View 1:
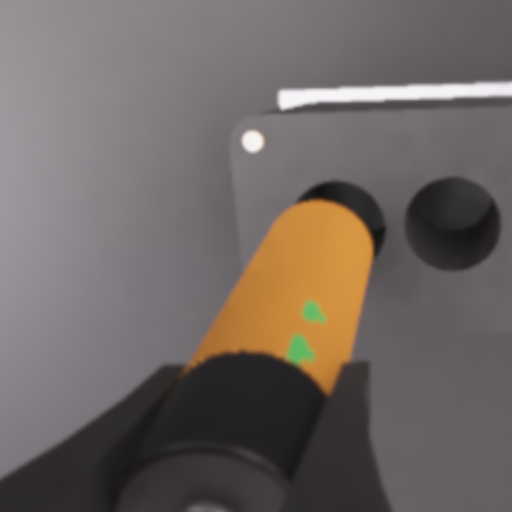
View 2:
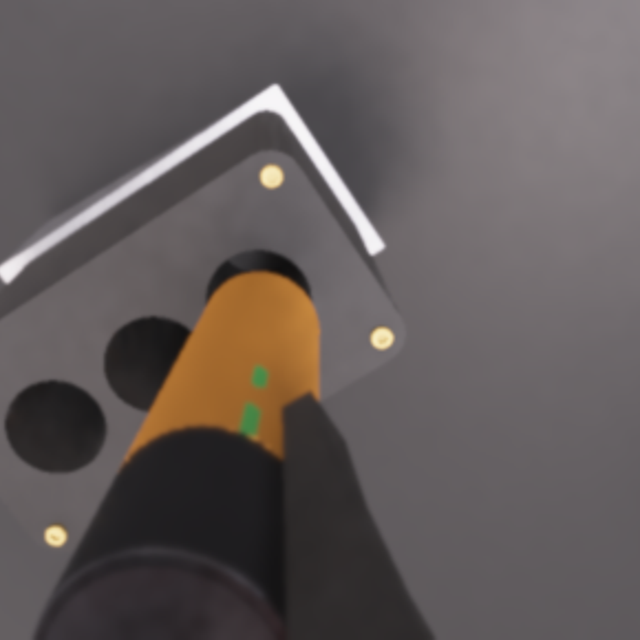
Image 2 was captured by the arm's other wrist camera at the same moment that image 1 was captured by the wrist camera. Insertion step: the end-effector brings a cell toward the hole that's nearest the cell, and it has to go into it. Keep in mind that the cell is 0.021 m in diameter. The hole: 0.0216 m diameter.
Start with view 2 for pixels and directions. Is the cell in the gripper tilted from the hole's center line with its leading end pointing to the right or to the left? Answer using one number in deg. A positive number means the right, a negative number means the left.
+5.8
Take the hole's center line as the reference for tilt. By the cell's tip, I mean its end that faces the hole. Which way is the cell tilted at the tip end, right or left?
Right
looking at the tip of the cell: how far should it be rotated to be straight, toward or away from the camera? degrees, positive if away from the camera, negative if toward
-6.8°
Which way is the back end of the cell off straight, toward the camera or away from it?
Toward the camera, by 6.8°.
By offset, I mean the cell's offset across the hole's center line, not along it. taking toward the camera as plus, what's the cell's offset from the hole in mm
+1.2 mm
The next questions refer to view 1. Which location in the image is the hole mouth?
(337,228)
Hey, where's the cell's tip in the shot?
(320,249)
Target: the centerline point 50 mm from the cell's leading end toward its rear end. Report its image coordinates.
(257,405)
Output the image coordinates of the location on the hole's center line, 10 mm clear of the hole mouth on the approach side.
(329,240)
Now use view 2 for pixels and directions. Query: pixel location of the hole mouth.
(258,300)
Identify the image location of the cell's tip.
(260,329)
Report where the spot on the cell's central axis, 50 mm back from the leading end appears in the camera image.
(213,511)
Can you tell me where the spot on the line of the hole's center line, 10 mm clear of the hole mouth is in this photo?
(258,324)
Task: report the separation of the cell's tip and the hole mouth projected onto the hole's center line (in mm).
14.3 mm
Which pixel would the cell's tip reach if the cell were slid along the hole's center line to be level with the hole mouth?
(260,294)
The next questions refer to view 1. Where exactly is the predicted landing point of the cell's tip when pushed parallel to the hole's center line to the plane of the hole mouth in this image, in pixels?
(333,232)
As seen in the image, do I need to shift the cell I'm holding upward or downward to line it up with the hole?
upward
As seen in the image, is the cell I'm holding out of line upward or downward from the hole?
downward
